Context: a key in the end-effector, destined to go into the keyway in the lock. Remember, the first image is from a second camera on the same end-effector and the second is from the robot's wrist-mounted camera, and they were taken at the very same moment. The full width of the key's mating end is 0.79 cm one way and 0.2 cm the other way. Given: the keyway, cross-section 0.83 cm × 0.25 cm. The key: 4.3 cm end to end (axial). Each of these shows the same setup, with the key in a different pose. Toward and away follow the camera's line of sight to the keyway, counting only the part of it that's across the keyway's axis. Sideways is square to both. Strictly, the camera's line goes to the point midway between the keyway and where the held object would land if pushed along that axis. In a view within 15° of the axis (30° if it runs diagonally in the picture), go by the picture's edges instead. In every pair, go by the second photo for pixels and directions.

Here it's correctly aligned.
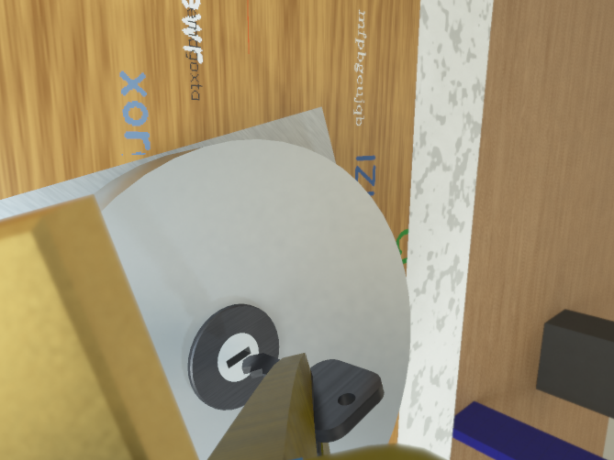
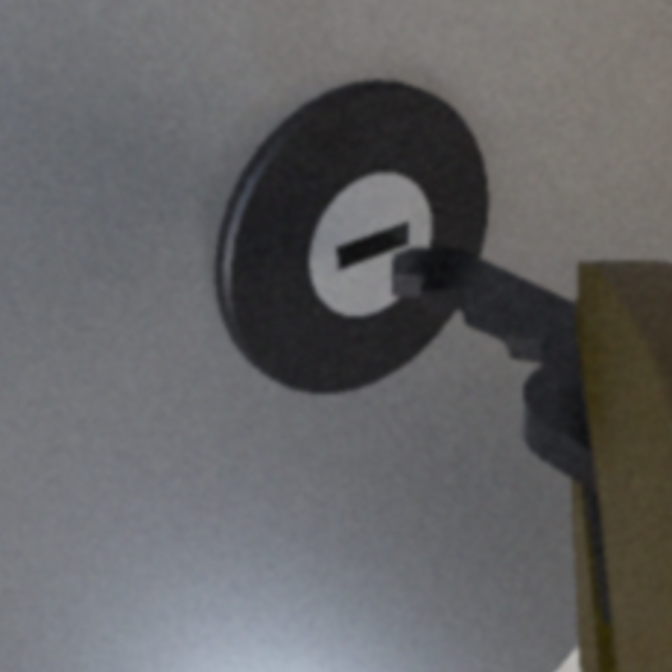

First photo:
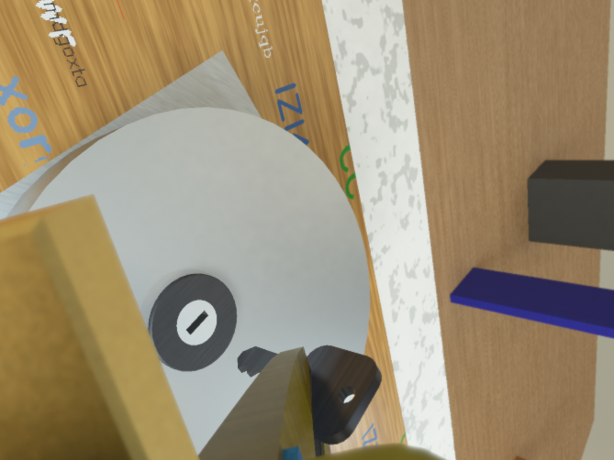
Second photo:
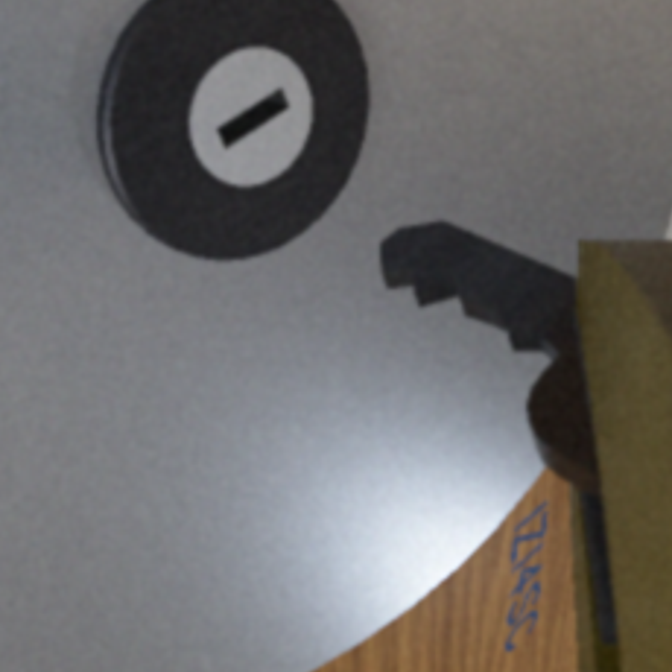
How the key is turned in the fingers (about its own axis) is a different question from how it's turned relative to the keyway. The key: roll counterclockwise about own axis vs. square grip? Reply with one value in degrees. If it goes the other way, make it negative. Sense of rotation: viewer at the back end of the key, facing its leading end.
19
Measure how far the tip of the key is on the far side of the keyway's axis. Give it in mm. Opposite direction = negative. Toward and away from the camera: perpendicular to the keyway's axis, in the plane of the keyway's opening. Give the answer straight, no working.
2.8
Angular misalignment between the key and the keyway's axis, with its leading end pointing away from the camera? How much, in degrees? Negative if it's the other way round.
-2
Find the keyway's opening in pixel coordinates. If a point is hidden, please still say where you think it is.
[253, 117]
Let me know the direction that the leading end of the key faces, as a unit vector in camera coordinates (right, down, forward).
[-0.74, -0.31, 0.59]

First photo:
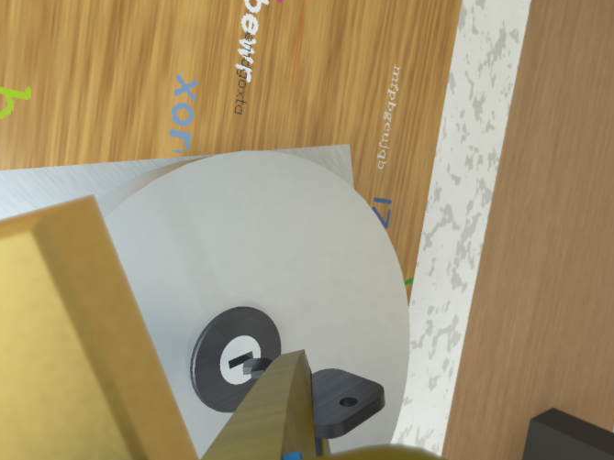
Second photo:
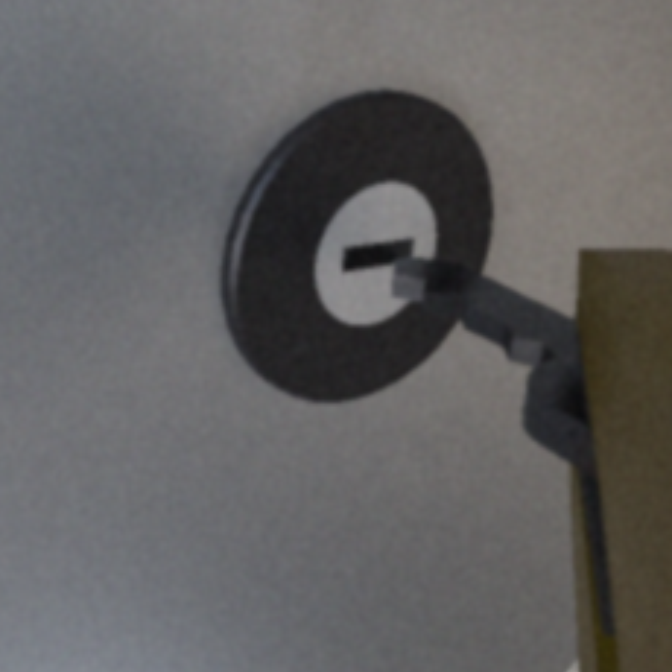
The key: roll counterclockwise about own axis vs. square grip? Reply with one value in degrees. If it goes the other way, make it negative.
-11
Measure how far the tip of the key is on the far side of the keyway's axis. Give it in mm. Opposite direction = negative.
-0.2
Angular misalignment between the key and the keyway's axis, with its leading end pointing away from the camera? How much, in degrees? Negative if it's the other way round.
0
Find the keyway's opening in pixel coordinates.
[378, 254]
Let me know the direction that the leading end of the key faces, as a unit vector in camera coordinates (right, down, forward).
[-0.71, -0.31, 0.63]
